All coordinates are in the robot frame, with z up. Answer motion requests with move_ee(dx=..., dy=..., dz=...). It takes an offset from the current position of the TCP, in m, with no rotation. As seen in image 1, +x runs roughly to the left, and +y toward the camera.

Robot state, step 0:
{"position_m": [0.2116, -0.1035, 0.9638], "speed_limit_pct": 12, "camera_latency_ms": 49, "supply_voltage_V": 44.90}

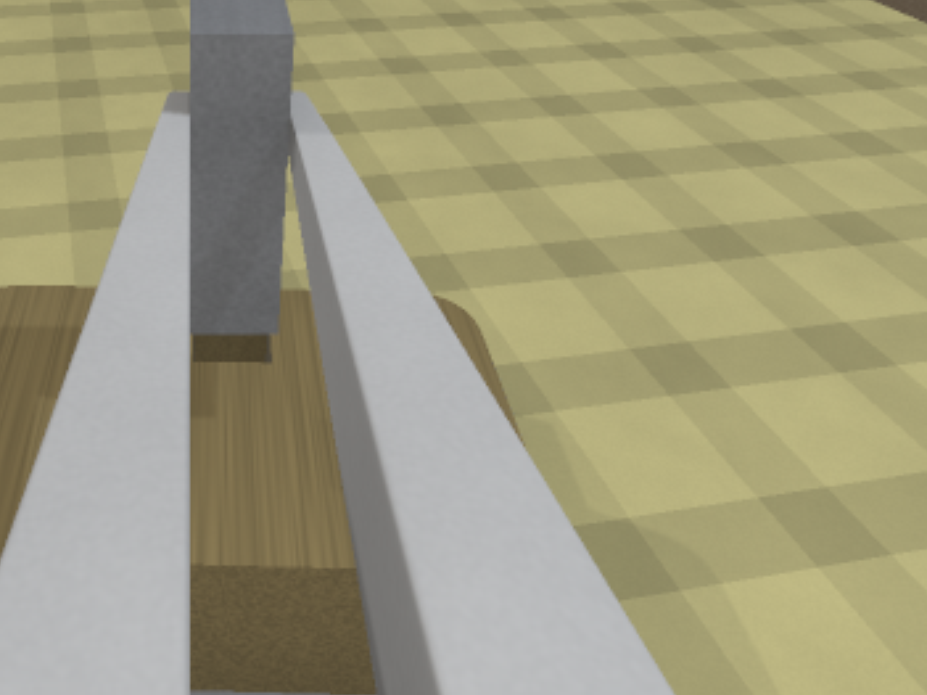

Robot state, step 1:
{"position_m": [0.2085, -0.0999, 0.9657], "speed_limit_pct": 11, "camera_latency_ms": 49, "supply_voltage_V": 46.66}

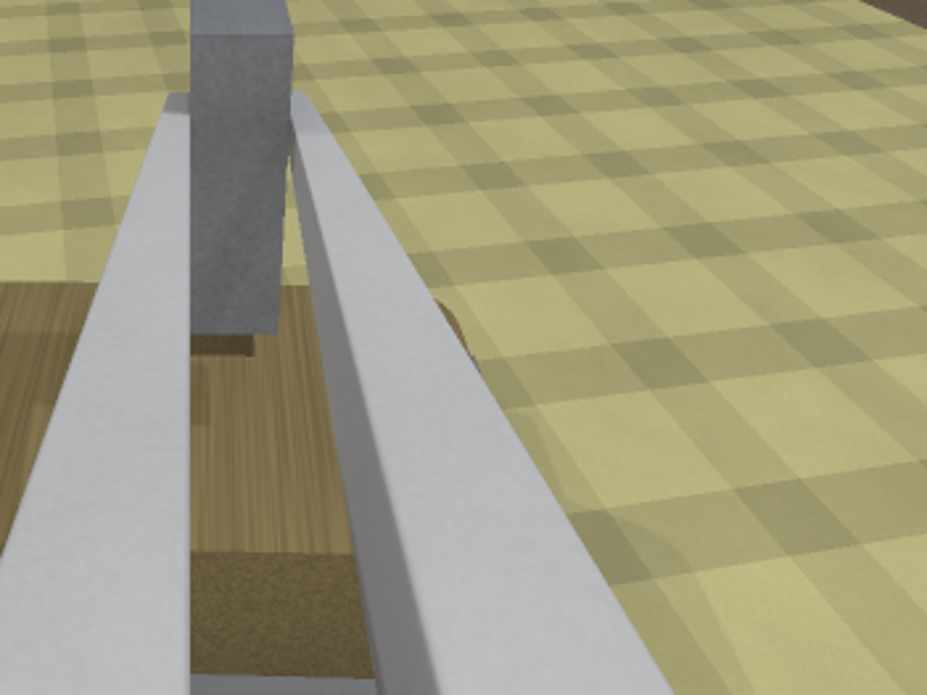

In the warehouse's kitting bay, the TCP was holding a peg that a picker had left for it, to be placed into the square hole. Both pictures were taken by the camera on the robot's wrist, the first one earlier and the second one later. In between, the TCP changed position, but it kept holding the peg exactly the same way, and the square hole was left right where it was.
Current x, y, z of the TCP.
[0.2085, -0.0999, 0.9657]

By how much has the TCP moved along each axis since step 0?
[-0.0031, 0.0036, 0.0019]

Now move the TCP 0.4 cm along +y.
move_ee(dx=0.0000, dy=0.0040, dz=0.0000)
